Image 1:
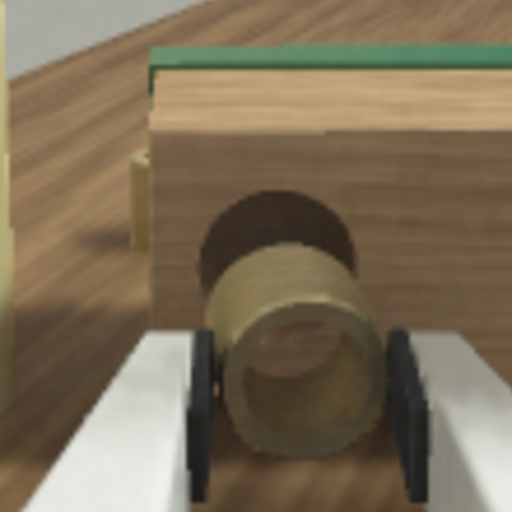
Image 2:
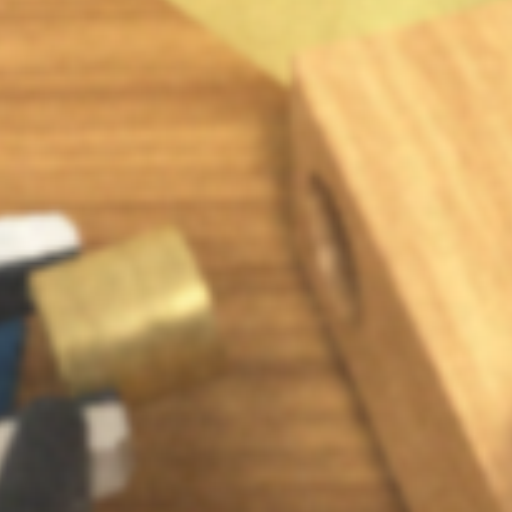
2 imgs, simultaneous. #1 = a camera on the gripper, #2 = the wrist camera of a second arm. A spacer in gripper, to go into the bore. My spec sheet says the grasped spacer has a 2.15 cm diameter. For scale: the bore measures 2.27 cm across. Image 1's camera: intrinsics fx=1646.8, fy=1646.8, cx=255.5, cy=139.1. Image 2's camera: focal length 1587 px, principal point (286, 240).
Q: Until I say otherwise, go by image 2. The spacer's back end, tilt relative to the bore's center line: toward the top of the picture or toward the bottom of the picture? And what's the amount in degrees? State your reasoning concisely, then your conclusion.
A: Leading end at (198, 300)
20 mm back along its center line: (55, 353)
If it were straight, that would be at (51, 340)
The difference has a component of 13.5 px toward the bottom of the picture
At about 7.65 px/mm, that's 13.5 / 7.65 = 1.8 mm
Its back end leans asin(1.8 / 20) = 5° that way, so its leading end points toward the top of the picture
Answer: down, 5°
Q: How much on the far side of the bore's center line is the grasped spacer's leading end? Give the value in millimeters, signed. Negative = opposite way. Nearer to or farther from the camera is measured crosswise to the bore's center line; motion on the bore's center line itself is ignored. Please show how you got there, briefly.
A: Image 2: leading end at (198, 300), bore at (334, 253)
Image 1: leading end at (285, 322), bore at (277, 267)
Let g be the gap along the axis, d the offset away from image 2's camera, and s the offset downward in image 2
s ≈ 1.2 mm
In image 2 it looks 19.2 mm out along the axis: 0.98 g + 0.21 d = 19.2
In image 1 it looks -0.3 mm across the axis (right is positive): -0.73 d + 0.68 s = -0.3
Solving: g = 19.3 mm, d = 1.5 mm
Answer: 1.5
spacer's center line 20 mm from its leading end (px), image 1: (306, 381)
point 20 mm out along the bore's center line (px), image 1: (285, 309)
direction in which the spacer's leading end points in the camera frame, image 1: [-0.11, -0.25, 0.96]
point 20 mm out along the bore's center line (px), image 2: (191, 292)
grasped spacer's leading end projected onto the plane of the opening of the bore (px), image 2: (334, 262)
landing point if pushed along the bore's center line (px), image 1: (278, 280)
